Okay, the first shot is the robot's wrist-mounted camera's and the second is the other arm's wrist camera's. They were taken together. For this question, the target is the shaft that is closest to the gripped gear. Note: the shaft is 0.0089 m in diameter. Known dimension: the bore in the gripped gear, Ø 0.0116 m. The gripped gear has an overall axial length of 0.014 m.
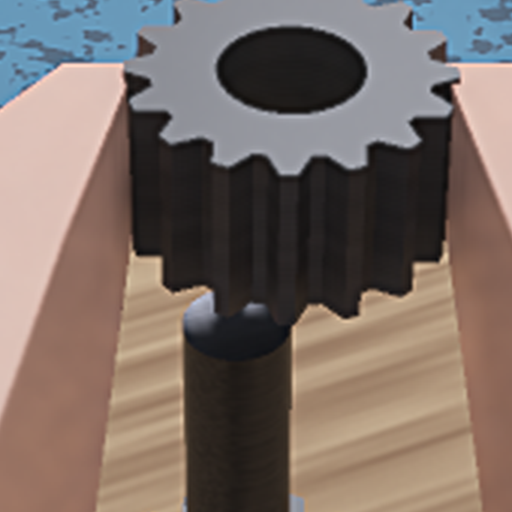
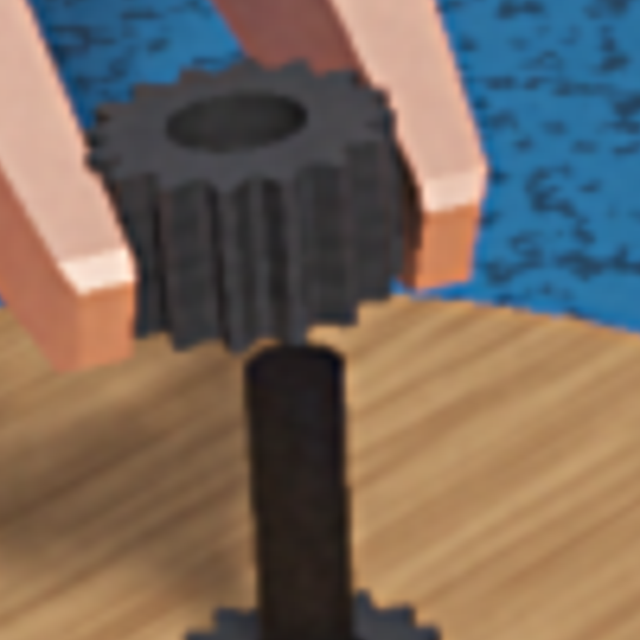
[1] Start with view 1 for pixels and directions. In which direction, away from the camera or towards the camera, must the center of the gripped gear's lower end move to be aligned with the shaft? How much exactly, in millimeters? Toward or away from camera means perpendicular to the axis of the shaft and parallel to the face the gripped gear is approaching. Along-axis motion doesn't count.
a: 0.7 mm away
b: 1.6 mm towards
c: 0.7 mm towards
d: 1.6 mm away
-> b
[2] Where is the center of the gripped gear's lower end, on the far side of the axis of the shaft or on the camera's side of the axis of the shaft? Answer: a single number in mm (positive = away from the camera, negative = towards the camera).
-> 1.6
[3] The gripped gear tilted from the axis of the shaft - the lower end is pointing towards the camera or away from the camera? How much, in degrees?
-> 1° away
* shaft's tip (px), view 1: (236, 323)
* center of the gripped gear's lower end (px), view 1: (288, 214)
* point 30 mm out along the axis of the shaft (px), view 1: (234, 11)
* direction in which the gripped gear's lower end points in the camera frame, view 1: [-0.01, 0.87, 0.49]
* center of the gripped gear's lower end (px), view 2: (248, 281)
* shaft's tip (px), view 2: (293, 365)
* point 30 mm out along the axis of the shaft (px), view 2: (276, 31)
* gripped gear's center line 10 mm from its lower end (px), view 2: (239, 169)
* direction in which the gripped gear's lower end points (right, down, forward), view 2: [0.13, 0.79, 0.60]
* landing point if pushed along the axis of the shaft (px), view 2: (254, 384)
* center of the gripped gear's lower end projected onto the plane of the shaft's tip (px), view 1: (288, 310)
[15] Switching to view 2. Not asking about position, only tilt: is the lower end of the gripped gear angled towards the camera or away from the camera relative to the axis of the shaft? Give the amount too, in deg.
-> 1° towards
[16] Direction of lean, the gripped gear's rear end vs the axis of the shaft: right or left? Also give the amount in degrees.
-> 1° left
